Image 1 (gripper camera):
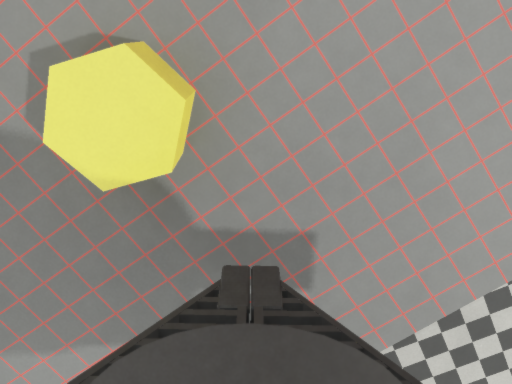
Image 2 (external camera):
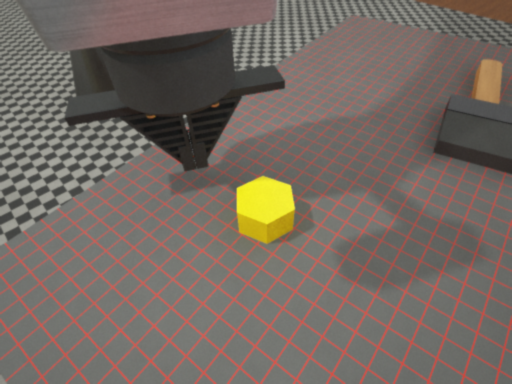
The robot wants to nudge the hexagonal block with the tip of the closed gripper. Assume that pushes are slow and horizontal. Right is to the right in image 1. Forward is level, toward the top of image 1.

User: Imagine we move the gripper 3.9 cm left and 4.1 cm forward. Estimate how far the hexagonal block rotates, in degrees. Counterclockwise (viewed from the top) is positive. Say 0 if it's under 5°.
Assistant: -24

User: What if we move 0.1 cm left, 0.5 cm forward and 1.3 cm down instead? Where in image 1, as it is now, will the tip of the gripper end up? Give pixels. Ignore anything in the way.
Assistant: [247, 256]
